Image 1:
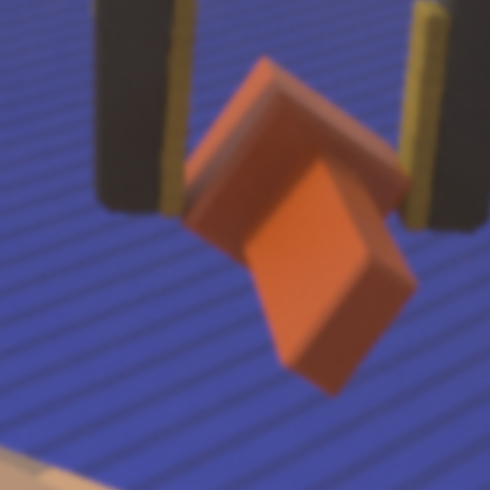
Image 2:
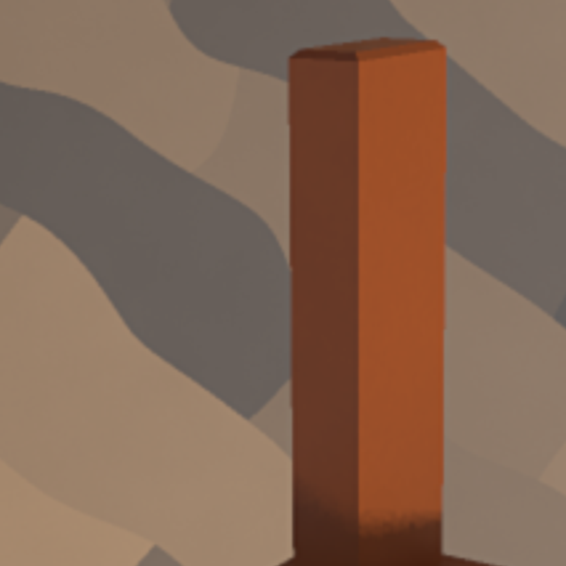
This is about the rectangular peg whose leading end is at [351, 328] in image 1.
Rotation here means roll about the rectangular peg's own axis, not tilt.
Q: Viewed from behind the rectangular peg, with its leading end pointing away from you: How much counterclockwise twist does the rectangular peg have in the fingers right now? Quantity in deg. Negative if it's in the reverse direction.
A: +31
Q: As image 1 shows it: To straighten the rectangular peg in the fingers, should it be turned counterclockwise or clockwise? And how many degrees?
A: Counterclockwise, 31 degrees
